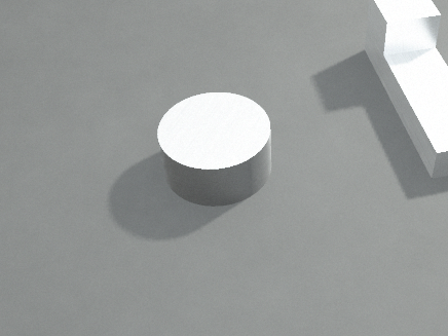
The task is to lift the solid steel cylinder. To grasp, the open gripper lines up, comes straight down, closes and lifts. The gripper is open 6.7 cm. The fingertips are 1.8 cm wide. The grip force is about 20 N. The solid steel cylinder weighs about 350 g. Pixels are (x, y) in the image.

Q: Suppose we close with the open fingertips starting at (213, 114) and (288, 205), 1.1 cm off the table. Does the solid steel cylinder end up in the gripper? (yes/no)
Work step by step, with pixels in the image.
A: Way in: a finger hits the solid steel cylinder at (216, 92).
Answer: no
